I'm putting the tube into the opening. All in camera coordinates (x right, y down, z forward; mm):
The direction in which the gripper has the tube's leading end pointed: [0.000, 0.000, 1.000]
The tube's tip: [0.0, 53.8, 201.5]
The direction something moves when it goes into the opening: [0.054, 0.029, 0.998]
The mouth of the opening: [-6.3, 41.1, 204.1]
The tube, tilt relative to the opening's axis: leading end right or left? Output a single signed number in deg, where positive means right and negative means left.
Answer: -3
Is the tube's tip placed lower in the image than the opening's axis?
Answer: Yes
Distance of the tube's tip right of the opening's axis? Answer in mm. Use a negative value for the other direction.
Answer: +6.4
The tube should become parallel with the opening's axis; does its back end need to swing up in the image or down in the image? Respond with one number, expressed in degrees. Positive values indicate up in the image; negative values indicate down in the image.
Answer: +2
